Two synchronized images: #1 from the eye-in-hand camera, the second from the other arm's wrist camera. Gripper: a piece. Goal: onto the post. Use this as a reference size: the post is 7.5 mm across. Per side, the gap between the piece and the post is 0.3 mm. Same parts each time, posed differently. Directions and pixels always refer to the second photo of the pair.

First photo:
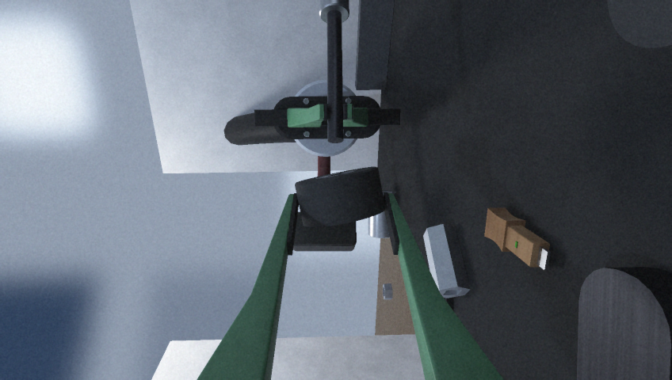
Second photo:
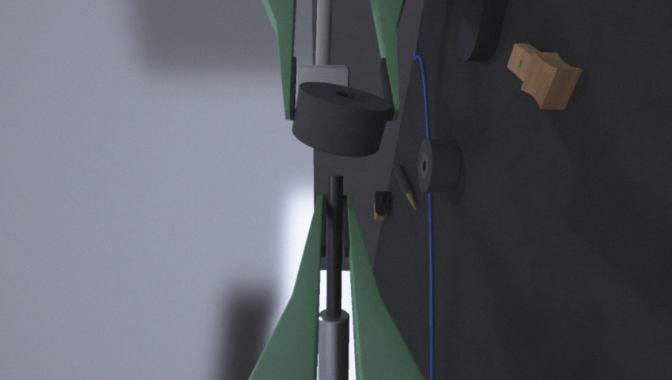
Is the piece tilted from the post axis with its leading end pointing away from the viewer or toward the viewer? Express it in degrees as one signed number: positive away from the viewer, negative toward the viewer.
18.4
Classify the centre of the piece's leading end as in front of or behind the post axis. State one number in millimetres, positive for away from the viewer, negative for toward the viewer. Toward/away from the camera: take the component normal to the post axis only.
-1.5
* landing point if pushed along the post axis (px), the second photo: [335, 175]
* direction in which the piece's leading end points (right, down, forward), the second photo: [-0.20, 0.86, 0.46]
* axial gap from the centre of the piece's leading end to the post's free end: 16.3 mm

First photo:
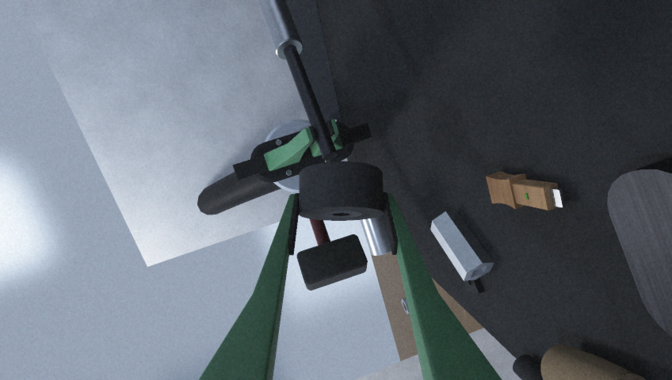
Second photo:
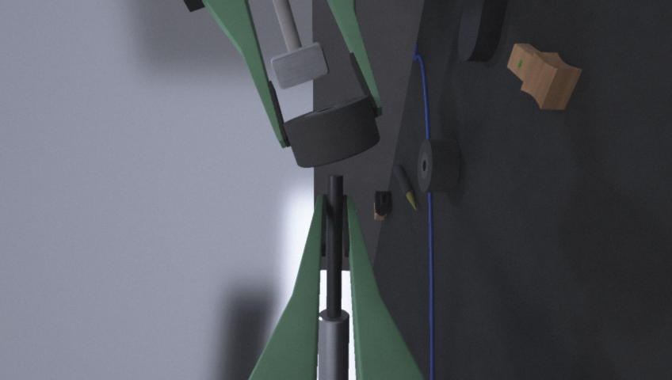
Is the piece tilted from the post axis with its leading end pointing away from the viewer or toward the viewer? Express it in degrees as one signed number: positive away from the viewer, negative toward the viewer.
8.8
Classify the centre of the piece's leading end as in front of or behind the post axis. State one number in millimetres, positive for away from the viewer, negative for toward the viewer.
1.1
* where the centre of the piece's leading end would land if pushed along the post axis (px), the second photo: [338, 175]
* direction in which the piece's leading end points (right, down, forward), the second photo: [0.31, 0.91, 0.29]
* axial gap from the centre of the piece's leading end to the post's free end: 10.5 mm

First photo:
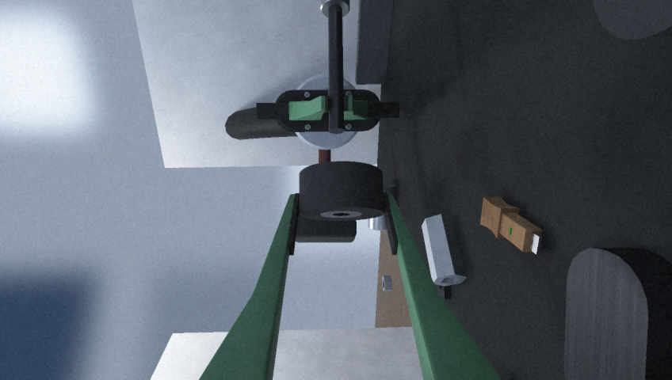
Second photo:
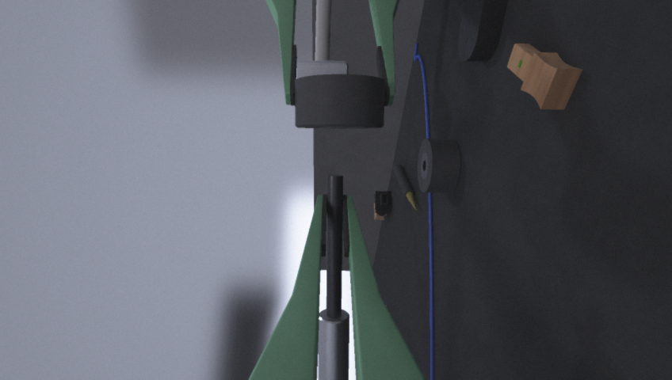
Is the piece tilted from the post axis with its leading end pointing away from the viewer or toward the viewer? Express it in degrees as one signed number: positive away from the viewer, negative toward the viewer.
0.0
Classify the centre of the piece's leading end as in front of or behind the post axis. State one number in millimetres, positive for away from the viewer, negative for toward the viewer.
0.2
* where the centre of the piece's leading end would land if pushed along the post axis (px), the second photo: [338, 175]
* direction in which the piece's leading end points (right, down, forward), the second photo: [0.00, 0.99, 0.16]
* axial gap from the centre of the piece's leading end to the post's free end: 21.5 mm

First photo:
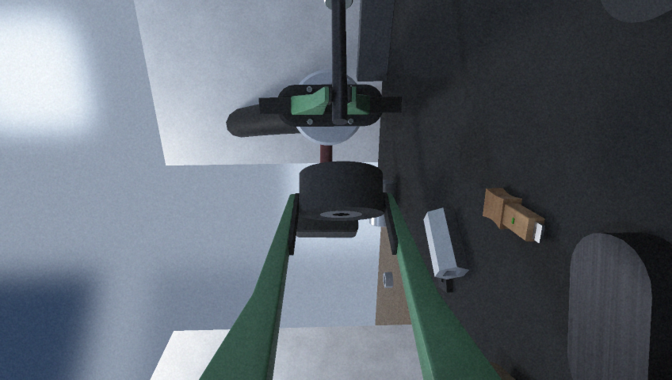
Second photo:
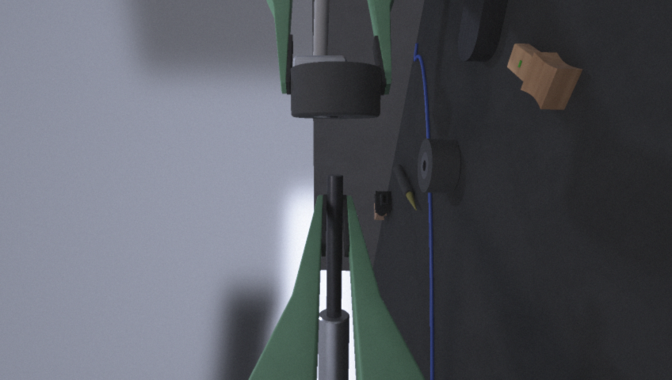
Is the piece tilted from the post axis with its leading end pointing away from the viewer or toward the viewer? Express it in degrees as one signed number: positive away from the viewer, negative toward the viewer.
0.0
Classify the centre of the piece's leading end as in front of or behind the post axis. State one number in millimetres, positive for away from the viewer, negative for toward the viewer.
0.0
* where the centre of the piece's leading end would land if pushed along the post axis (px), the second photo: [334, 175]
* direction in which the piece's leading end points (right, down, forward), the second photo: [0.00, 0.99, 0.16]
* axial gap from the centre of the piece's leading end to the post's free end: 26.1 mm

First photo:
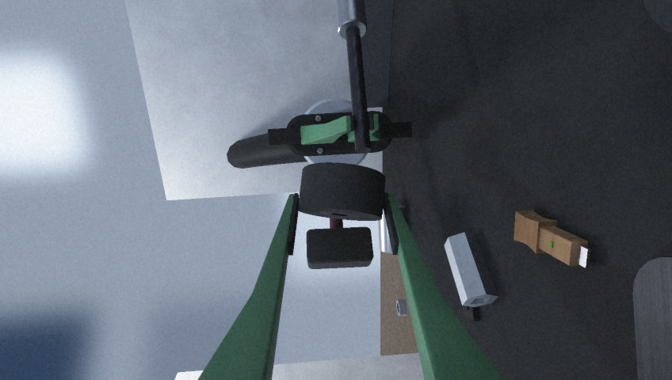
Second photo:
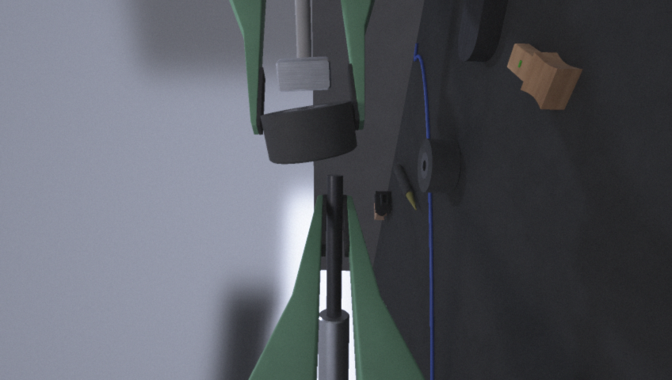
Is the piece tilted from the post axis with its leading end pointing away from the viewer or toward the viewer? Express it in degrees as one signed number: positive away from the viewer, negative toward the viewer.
7.2
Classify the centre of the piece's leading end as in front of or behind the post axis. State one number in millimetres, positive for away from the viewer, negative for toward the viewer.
-2.7
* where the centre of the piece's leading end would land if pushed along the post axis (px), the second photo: [313, 175]
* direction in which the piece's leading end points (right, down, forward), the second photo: [0.16, 0.95, 0.28]
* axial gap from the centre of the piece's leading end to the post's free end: 10.1 mm

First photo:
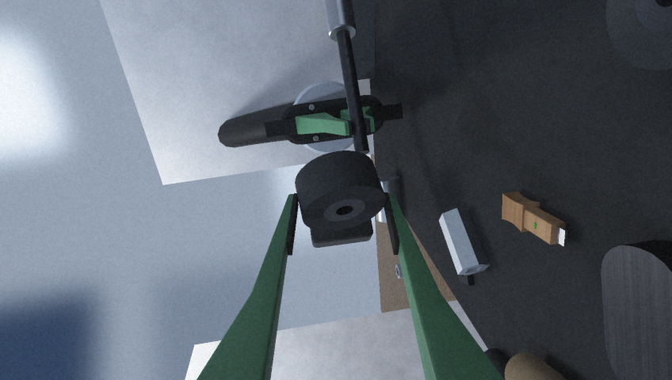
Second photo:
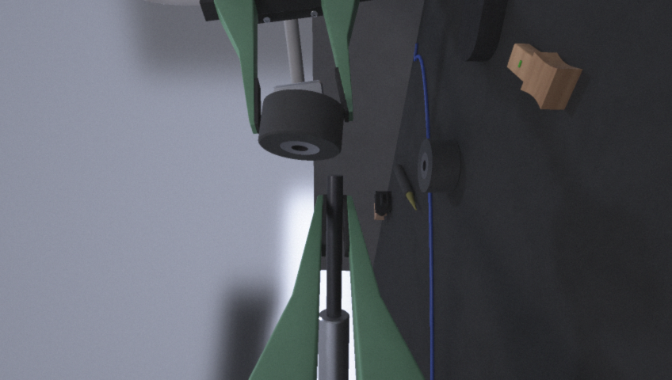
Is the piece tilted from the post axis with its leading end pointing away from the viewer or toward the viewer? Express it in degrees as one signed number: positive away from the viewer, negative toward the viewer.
-20.9
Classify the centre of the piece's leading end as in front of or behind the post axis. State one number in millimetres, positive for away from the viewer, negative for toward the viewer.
8.5
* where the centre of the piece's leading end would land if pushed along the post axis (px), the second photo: [300, 173]
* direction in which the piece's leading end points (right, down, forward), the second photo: [-0.09, 0.98, -0.20]
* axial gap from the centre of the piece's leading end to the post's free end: 11.9 mm
